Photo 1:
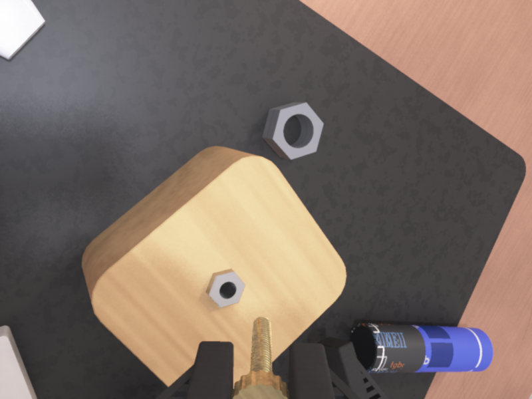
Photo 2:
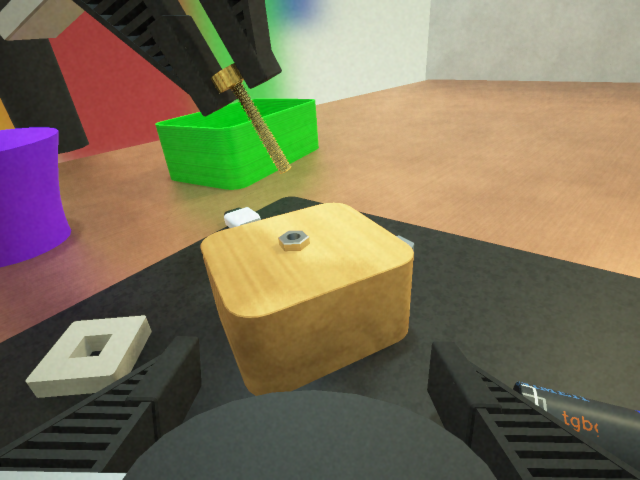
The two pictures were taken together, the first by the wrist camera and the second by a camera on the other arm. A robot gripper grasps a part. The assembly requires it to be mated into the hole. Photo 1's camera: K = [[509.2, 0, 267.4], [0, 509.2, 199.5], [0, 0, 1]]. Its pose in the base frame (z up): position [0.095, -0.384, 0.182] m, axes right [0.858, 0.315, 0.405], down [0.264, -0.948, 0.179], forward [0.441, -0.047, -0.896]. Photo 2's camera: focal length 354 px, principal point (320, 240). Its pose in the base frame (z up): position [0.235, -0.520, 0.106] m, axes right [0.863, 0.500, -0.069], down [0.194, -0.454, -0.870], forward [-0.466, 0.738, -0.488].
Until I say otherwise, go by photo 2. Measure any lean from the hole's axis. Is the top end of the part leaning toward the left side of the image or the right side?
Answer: Left side

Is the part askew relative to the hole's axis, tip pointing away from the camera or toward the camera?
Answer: toward

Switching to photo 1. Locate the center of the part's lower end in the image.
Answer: (262, 324)

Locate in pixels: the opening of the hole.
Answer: (227, 290)

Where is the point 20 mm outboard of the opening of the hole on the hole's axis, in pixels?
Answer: (252, 314)

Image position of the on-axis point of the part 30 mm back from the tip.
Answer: (260, 391)

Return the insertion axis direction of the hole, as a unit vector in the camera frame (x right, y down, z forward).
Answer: [-0.41, -0.18, 0.90]

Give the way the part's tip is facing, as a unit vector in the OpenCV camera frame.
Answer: [0.00, -0.22, 0.97]

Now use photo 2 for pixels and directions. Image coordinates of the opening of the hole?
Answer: (293, 236)

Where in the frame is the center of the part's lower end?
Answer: (285, 170)

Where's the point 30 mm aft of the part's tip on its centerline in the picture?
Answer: (238, 89)

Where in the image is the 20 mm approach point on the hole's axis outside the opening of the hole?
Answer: (287, 188)

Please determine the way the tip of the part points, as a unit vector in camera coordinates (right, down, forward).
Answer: [0.47, 0.79, 0.40]

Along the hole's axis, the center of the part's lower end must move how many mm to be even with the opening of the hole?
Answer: 26.8 mm

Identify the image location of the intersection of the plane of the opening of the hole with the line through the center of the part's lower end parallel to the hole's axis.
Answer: (293, 236)

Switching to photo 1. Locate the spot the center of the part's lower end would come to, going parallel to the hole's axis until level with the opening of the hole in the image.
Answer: (228, 290)
